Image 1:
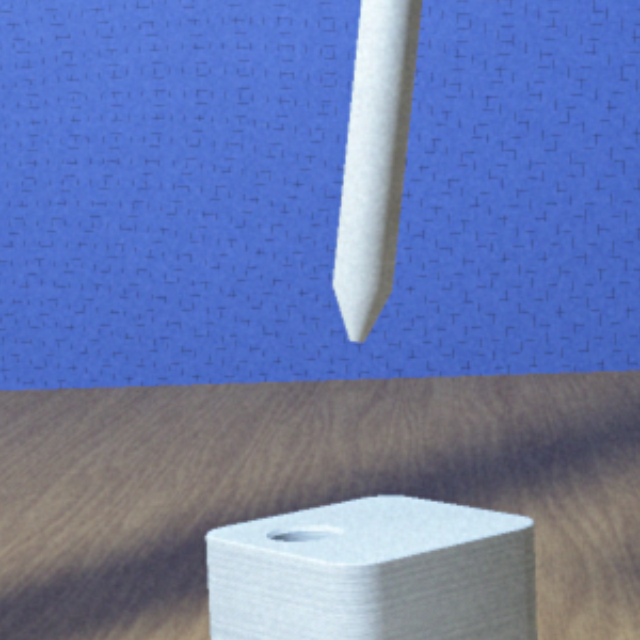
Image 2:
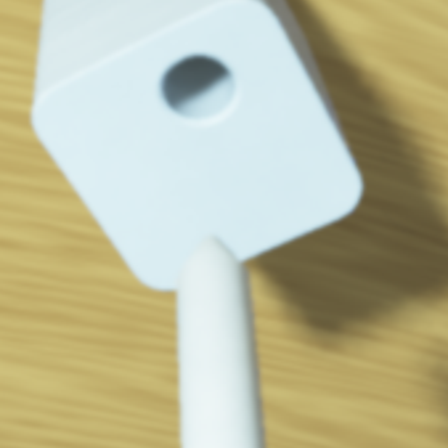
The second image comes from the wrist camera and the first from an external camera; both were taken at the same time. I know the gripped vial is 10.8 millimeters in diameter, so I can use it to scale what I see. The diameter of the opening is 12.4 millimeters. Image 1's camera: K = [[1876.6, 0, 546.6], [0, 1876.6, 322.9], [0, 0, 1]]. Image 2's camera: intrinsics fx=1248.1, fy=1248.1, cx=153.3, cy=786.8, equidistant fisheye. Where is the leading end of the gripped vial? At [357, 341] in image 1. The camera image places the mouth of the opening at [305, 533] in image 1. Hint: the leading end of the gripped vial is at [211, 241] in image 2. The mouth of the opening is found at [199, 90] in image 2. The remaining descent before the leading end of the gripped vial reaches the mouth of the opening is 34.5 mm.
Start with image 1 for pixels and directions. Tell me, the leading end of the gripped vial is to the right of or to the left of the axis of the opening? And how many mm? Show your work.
Tip at [357, 341], opening at [305, 533]
Gap along the axis ≈ 34.5 mm
Pushed straight in, it lands at [364, 528]
Its miss has a component of 59.0 px right
Scale that way ≈ 5.53 px/mm
Offset = 59.0 / 5.53 = 10.7 mm
So: Right, 10.7 mm
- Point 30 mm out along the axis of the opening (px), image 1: [298, 369]
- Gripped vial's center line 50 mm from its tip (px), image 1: [385, 64]
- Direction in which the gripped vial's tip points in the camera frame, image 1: [-0.11, 0.99, 0.09]
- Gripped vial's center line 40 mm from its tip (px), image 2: [223, 428]
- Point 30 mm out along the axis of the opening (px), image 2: [213, 166]
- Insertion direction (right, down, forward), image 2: [-0.04, -0.82, 0.57]
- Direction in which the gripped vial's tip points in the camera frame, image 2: [-0.01, -0.89, 0.46]
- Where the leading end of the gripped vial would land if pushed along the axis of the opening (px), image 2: [196, 145]

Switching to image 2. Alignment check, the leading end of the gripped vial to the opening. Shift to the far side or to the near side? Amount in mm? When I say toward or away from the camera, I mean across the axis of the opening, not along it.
Near side, 10.6 mm

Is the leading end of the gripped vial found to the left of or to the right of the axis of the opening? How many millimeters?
Left, 2.1 mm
